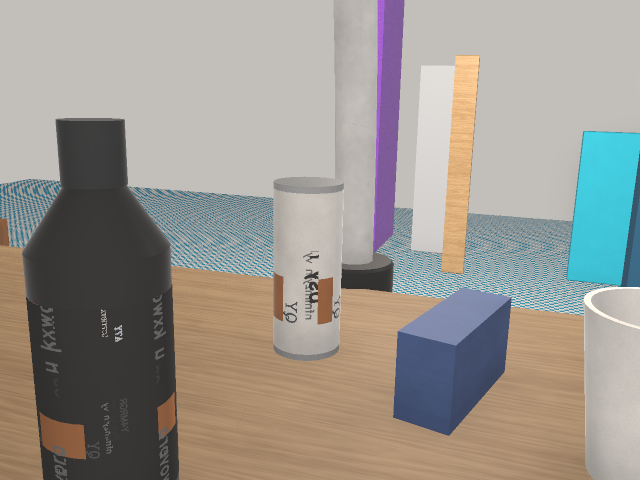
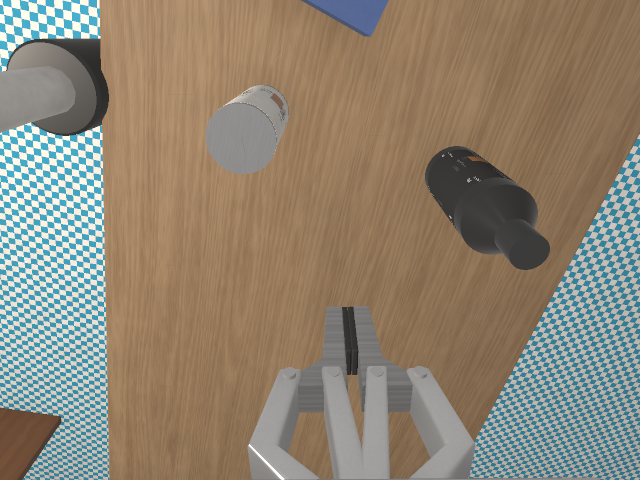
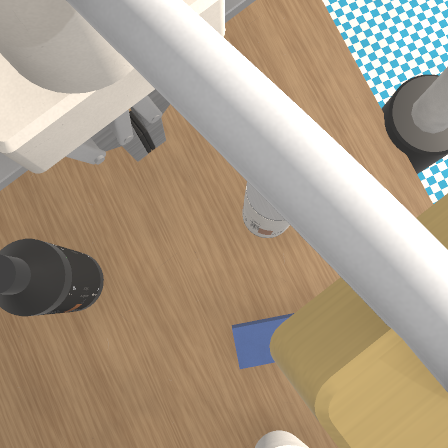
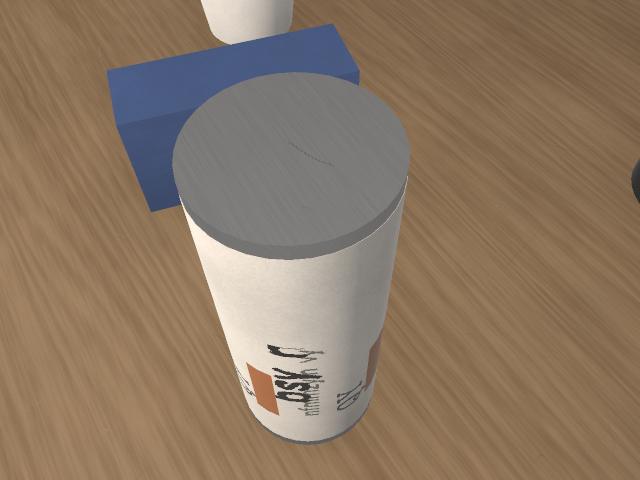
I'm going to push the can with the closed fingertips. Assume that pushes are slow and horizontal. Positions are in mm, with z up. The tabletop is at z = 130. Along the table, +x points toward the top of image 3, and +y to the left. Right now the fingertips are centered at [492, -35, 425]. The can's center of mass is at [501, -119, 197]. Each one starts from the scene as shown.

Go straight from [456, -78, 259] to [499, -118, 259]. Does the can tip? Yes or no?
Yes

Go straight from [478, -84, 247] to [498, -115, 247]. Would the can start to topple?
Yes.
